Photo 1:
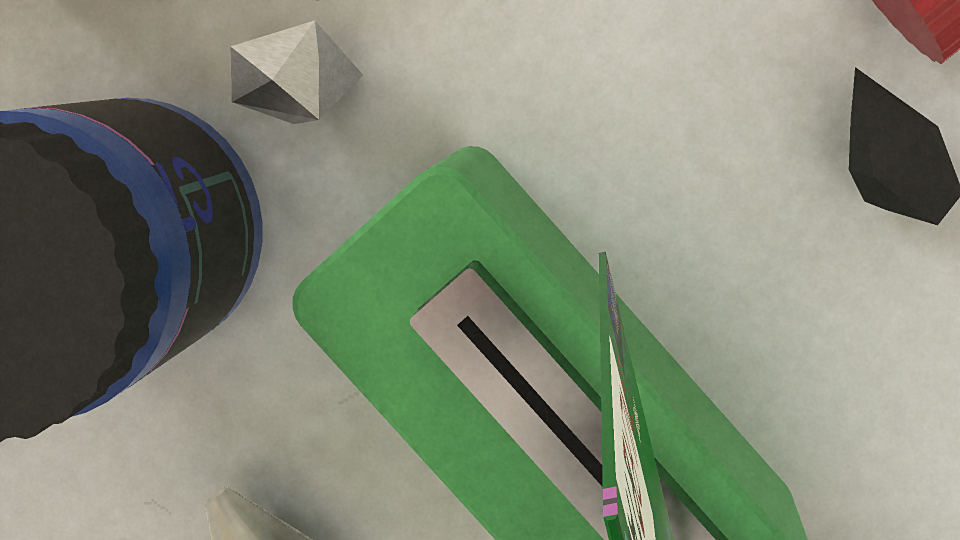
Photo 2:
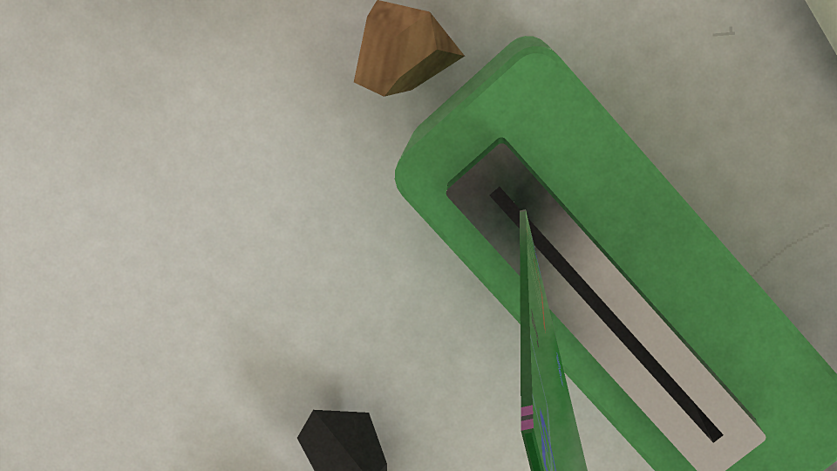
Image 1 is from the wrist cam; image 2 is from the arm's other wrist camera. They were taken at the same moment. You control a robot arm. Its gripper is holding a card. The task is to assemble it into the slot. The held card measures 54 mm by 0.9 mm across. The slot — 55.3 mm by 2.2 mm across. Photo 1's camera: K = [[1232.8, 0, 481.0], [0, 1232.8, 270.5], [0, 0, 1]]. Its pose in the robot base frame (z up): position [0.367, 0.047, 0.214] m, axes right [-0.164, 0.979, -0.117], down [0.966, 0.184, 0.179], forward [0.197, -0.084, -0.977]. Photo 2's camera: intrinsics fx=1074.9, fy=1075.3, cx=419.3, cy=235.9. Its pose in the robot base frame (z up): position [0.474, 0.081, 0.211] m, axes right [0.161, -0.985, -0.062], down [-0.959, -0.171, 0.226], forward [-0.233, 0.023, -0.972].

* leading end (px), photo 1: (648, 446)
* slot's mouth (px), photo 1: (590, 463)
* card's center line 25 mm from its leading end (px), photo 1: (657, 521)
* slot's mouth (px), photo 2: (608, 317)
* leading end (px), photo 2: (563, 380)
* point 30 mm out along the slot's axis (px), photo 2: (633, 384)
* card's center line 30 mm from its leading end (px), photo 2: (572, 460)
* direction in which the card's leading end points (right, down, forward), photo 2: [0.09, -0.20, 0.98]
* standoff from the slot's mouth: 11.2 mm
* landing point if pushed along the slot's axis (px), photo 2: (558, 355)
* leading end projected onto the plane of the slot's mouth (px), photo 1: (647, 421)
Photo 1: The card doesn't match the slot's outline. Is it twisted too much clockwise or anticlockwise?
clockwise
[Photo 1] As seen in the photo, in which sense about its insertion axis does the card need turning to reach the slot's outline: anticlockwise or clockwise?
anticlockwise
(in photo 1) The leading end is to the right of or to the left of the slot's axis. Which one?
right
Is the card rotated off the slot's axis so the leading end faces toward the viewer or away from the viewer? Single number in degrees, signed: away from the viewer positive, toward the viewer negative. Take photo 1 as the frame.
-1.3
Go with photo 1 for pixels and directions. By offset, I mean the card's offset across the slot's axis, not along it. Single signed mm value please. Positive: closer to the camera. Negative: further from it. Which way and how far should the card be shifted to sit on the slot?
-6.6
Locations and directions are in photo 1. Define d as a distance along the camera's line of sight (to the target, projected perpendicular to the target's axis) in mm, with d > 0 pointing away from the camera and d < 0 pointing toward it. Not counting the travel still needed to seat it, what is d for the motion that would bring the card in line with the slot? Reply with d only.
6.6
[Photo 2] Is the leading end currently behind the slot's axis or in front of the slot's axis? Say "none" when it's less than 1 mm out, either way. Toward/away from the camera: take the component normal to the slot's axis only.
behind
